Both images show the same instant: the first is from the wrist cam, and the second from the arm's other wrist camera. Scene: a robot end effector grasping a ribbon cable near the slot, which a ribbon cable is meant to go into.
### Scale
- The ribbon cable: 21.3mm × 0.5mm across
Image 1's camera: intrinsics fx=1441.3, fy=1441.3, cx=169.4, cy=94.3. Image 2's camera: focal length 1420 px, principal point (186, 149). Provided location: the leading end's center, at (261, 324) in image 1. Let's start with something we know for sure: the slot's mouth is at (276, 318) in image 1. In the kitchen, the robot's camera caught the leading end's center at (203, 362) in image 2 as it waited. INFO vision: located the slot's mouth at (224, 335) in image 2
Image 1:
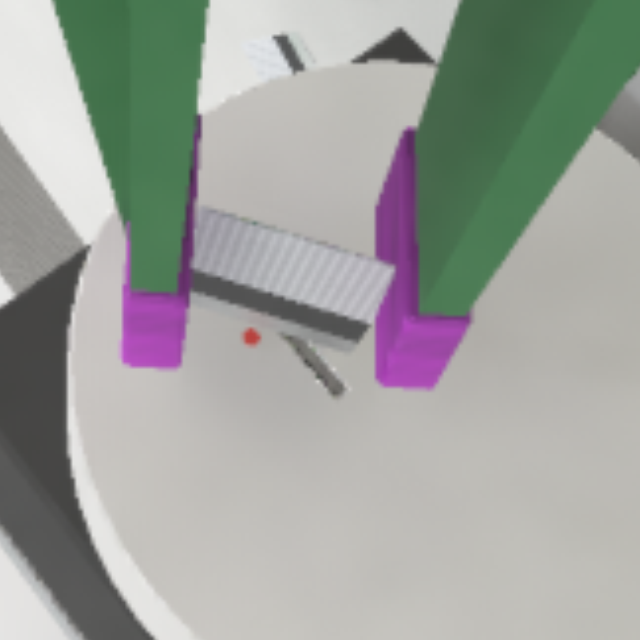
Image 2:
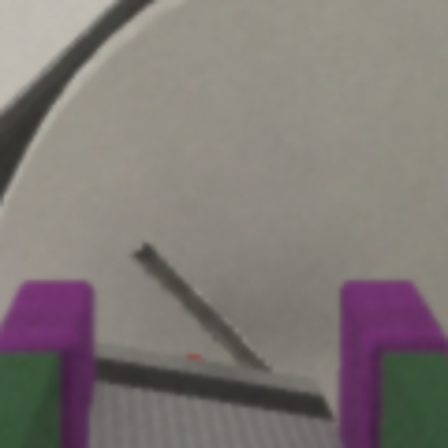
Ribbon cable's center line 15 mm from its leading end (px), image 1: (284, 276)
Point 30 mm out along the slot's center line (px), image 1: (316, 205)
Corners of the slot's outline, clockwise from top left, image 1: (208, 251), (220, 243), (347, 388), (336, 397)
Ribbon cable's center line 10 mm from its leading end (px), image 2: (213, 402)
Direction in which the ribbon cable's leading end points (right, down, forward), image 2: [-0.07, -0.19, 0.98]
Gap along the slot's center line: 2 mm
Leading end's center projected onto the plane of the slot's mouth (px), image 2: (202, 355)
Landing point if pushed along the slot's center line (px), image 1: (258, 331)

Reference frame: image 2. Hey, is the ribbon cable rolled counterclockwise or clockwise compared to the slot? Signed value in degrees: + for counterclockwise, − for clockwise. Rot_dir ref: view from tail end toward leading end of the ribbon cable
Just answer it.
35

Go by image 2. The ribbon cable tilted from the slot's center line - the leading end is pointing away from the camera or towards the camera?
Towards

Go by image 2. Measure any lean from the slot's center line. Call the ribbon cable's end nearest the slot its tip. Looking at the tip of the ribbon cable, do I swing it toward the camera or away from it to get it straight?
Away

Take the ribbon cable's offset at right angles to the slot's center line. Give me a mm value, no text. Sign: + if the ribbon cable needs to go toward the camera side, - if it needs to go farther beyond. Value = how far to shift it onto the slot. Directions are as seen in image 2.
2

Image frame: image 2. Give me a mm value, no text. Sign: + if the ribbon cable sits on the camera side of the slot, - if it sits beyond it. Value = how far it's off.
-2

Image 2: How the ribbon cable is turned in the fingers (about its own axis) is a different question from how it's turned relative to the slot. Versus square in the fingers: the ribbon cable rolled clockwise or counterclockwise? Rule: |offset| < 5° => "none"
Clockwise

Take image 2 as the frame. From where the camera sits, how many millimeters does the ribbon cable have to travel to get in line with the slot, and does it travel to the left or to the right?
2 mm, to the right
